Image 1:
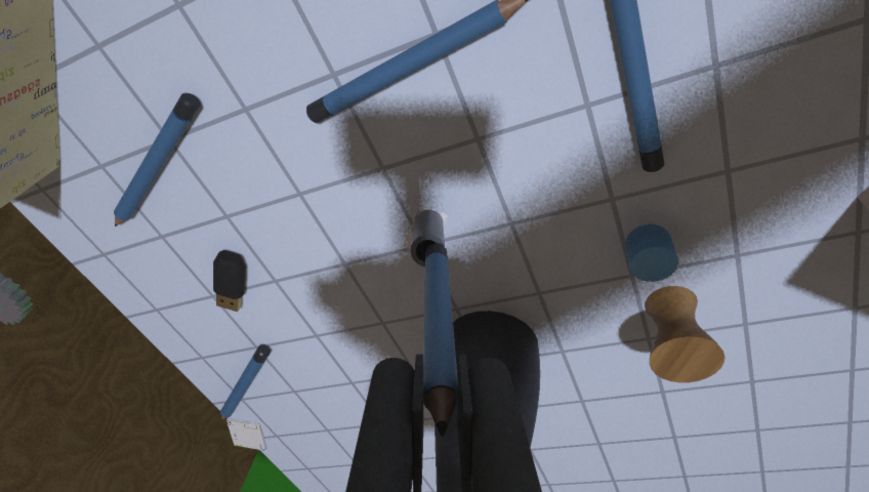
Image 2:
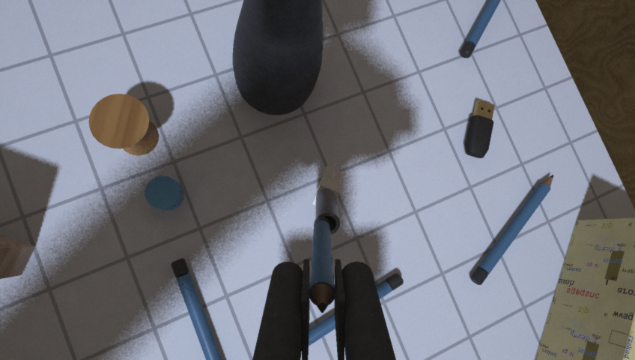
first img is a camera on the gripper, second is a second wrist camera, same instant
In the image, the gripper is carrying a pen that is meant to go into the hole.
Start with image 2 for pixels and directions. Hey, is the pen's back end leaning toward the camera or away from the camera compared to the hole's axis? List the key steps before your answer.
If it were straight, the pen would be seen about 21° from end-on
It's seen about 15° from end-on
Its back end leans 21 - 15 = 6° toward the camera, so its leading end points away from the camera
=> toward
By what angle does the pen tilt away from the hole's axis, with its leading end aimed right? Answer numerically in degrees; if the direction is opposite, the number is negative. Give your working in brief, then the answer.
Leading end at [321, 223]
50 mm back along its center line: [321, 256]
If it were straight, that would be at [323, 270]
The difference has a component of 0.5 px left
At about 2.58 px/mm, that's 0.5 / 2.58 = 0.2 mm
Its back end leans asin(0.2 / 50) = 0° that way
=> 0
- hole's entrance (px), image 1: [427, 251]
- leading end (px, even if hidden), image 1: [436, 252]
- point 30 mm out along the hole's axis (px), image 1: [426, 278]
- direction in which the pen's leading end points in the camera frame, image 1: [-0.01, -0.38, 0.93]
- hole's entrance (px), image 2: [327, 223]
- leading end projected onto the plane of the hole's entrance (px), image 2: [321, 223]
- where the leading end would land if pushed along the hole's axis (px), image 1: [436, 252]
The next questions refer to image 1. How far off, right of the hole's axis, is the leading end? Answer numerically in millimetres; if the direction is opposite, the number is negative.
3.1
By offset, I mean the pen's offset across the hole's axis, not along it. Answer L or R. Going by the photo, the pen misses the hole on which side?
R
